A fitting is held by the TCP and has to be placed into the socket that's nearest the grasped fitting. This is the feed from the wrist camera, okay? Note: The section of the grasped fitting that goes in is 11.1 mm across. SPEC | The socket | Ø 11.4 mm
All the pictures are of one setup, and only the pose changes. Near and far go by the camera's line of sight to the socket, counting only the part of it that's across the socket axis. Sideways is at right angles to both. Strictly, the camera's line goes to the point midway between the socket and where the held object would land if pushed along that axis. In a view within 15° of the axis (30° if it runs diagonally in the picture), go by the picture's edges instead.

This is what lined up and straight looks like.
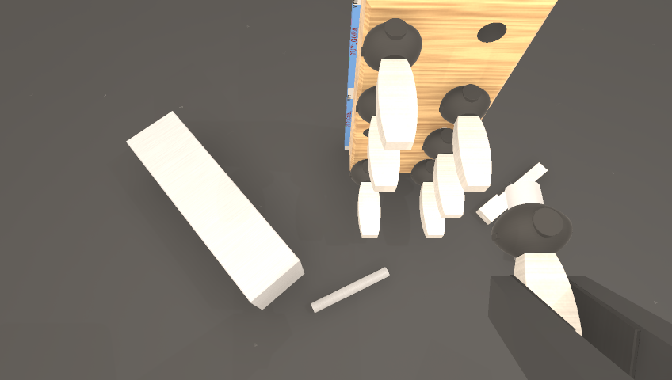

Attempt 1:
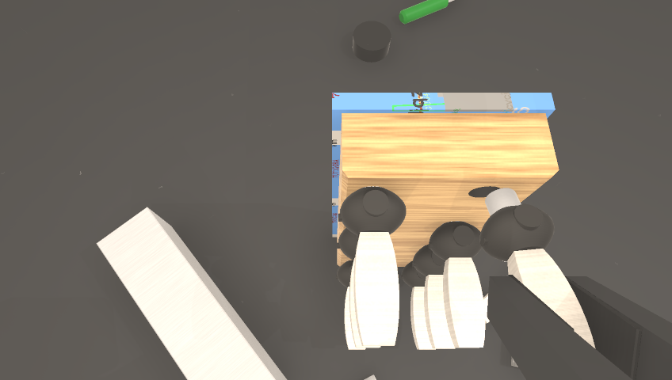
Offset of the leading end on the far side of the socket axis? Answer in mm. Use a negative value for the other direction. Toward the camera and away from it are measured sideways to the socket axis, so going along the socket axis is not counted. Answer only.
2.6
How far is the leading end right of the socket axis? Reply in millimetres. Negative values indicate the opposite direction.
4.8
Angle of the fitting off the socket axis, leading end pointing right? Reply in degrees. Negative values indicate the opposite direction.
-11.0
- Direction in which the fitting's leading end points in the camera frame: [-0.09, -0.78, 0.62]
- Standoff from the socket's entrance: 1.6 mm

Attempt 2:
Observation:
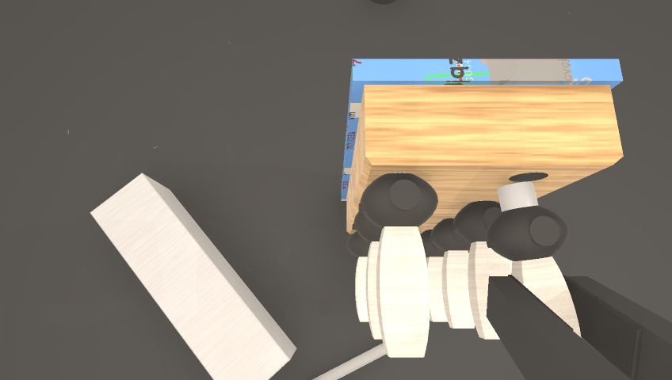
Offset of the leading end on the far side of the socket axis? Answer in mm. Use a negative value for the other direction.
3.8
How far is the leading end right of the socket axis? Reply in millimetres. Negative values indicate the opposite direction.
-4.3
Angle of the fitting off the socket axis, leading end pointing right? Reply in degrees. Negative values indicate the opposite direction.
-6.0
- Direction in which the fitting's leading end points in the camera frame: [-0.14, -0.97, 0.20]
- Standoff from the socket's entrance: 1.3 mm

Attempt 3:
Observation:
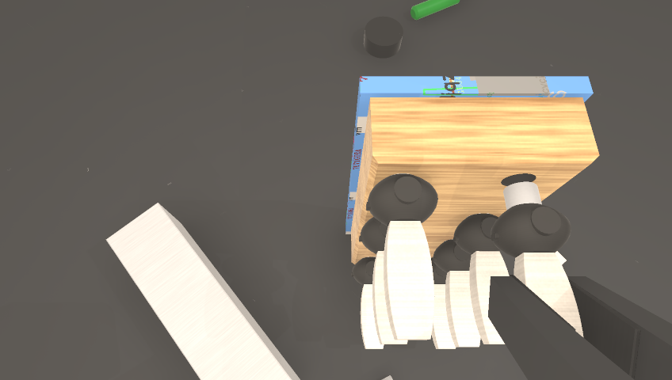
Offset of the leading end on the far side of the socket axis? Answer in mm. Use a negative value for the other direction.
0.0
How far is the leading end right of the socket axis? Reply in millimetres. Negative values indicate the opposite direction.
0.0
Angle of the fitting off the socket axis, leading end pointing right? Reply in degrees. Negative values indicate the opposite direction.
-0.8
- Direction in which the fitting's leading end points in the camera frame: [0.00, -0.90, 0.43]
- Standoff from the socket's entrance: 3.1 mm

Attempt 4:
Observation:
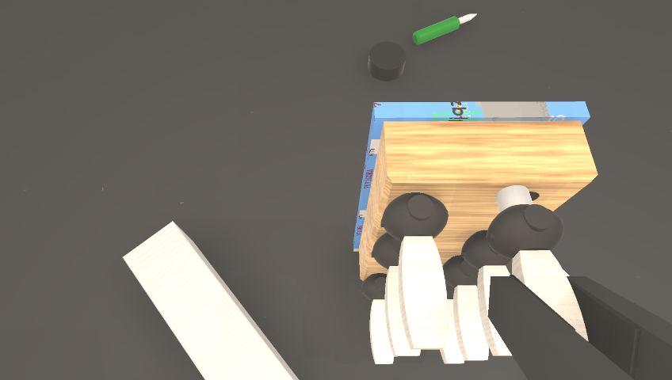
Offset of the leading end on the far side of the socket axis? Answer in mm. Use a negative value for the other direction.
-8.6
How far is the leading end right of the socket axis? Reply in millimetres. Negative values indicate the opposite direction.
-3.3
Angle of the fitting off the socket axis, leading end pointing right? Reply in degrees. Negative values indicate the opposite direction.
-4.0
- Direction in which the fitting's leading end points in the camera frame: [-0.01, -0.83, 0.56]
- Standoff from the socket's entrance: 0.9 mm

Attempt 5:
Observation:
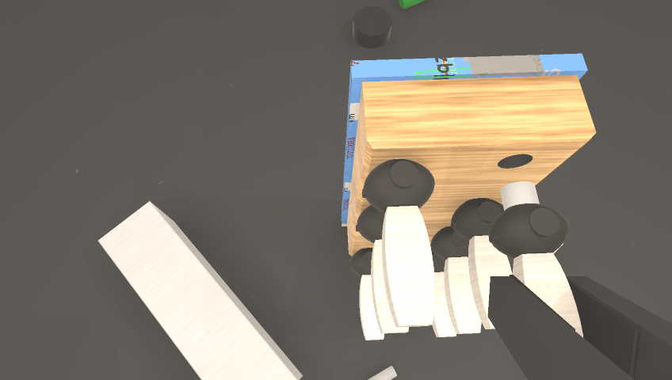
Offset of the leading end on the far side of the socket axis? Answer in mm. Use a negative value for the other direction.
2.3
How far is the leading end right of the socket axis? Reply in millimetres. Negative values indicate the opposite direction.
-1.3
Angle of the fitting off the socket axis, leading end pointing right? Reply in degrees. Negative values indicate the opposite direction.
-0.1
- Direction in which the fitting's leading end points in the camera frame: [-0.04, -0.92, 0.39]
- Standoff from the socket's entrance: 8.5 mm

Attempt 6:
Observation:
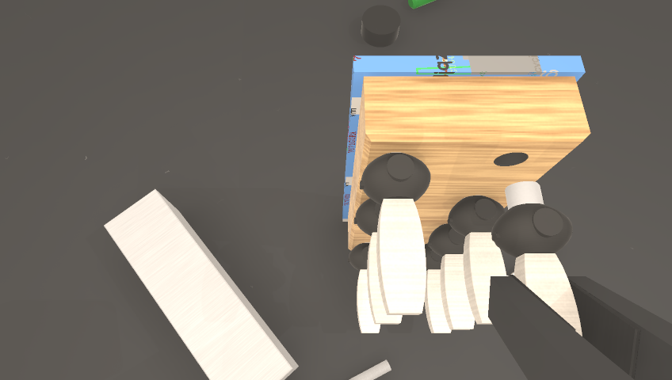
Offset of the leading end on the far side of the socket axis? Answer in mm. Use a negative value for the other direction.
1.0
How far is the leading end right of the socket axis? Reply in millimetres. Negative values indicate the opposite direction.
1.8
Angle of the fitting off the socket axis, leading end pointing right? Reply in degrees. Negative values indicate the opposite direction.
0.0
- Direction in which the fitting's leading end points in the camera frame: [0.00, -0.92, 0.39]
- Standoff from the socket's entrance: 10.5 mm

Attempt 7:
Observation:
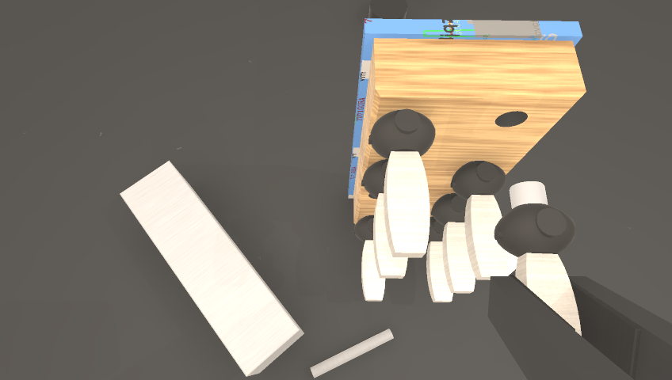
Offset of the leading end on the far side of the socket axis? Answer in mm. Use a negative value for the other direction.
-1.9
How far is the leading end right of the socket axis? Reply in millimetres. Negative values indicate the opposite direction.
1.0
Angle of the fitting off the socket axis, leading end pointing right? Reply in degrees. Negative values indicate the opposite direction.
1.0
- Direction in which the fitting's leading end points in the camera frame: [0.04, -0.92, 0.39]
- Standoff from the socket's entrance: 28.3 mm
